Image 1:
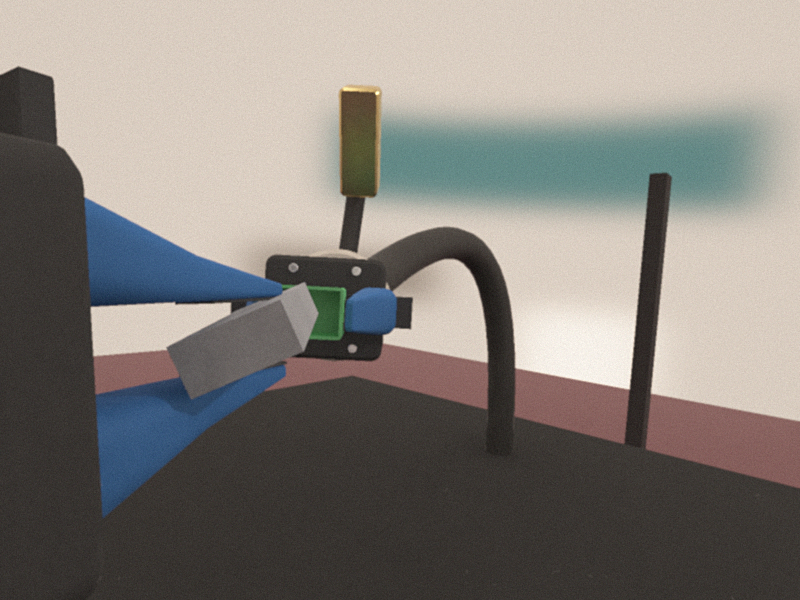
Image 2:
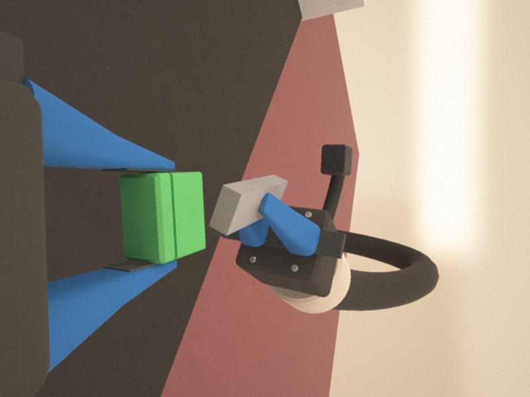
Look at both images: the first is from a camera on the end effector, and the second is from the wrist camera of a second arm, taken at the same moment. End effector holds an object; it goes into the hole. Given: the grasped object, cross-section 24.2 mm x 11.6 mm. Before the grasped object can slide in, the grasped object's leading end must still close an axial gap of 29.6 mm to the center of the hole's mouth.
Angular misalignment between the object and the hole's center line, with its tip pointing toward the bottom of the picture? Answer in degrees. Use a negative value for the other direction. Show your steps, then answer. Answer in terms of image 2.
Tip at x=224, y=210
50 mm back along its center line: x=263, y=197
If it were straight, that would be at x=267, y=201
The difference has a component of 4.7 px toward the top of the picture
At about 1.53 px/mm, that's 4.7 / 1.53 = 3.1 mm
Its tail end leans asin(3.1 / 50) = 4° that way, so its tip points toward the bottom of the picture
=> +4
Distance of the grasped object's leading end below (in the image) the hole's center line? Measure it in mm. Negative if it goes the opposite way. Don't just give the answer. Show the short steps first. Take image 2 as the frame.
Tip at x=224, y=210, hole at x=184, y=210
Gap along the axis ≈ 29.6 mm
Pushed straight in, it lands at x=187, y=218
Its miss has a component of 8.7 px toward the bottom of the picture
Scale that way ≈ 2.26 px/mm
Offset = 8.7 / 2.26 = 3.8 mm
=> +3.8
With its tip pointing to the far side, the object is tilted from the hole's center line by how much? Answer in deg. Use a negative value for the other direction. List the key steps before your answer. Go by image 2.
Tip at x=224, y=210
50 mm back along its center line: x=263, y=197
If it were straight, that would be at x=267, y=201
The difference has a component of 3.4 px to the far side
At about 1.36 px/mm, that's 3.4 / 1.36 = 2.5 mm
Its tail end leans asin(2.5 / 50) = 3° that way, so its tip points to the near side
=> -3
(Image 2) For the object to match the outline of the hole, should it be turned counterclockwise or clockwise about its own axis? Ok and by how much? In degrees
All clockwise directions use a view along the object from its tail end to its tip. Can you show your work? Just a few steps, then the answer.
Across its tip, its midline runs from x=217, y=230 to x=232, y=189
Matched to the hole, that would run from x=226, y=233 to x=222, y=187
So it's rolled about 26° counterclockwise
=> Clockwise, 26°
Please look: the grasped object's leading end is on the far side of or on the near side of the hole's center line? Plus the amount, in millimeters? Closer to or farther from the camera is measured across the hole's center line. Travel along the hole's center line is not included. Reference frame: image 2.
Near side, 0.5 mm
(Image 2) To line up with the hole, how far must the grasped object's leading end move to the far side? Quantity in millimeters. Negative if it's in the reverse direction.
+0.5
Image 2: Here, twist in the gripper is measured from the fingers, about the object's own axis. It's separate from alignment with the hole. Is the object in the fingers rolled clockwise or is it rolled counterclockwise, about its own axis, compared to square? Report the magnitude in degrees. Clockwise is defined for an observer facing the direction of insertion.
Counterclockwise, 21°
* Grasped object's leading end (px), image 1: x=278, y=311
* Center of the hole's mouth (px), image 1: x=300, y=312
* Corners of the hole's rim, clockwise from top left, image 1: x=261, y=286, x=340, y=290, x=338, y=337, x=259, y=333
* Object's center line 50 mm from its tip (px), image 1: x=253, y=333
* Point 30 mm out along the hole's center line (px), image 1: x=289, y=316
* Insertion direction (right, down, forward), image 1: [-0.07, -0.02, 1.00]
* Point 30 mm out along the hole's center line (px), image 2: x=222, y=203
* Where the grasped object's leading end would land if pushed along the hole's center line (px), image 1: x=291, y=308
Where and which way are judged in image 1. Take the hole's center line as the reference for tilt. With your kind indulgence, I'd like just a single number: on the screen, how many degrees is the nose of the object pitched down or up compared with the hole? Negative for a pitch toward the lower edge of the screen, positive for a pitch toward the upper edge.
+4°
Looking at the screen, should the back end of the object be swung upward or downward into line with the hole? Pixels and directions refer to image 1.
upward
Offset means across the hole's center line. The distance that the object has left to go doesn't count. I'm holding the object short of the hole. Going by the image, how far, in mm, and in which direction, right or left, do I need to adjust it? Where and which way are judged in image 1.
3.6 mm, right
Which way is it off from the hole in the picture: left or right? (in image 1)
Left
